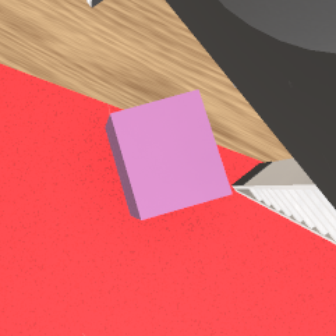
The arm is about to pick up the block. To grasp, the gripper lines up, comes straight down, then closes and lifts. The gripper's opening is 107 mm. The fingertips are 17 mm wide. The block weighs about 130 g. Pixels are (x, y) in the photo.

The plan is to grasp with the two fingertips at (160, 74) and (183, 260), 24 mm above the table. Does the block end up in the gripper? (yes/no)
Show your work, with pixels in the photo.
Way in: clear.
The fingers overlap it by 30 mm from their tips.
Width at the pads: 58 mm
Once gripped, the pads press on it about 5° from head-on.
Weight: about 130 g
Center of mass: (161, 157), 6 mm horizontally from the middle of where it's gripped
The pads can hold that.
Answer: yes
